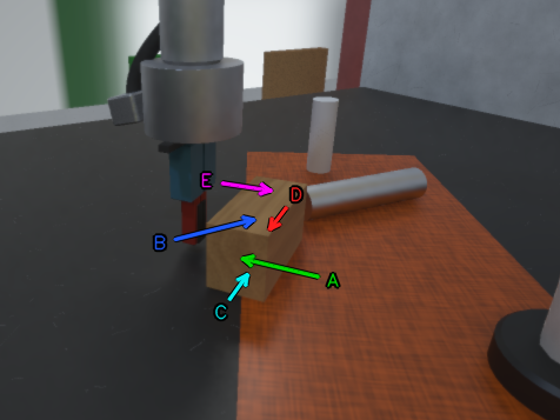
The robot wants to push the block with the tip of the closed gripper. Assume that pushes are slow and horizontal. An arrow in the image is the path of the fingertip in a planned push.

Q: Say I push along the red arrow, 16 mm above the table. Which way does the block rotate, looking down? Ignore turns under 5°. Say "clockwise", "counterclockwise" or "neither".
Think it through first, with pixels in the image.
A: The push goes from (286, 207) to (270, 229).
In the image, it goes mostly down.
The center of mass is at (259, 232). Projected to the push's height, it's at (259, 244).
The push's line passes through the center of mass.
Pushing down, through the center of mass, slides it with almost no turn.
Answer: neither
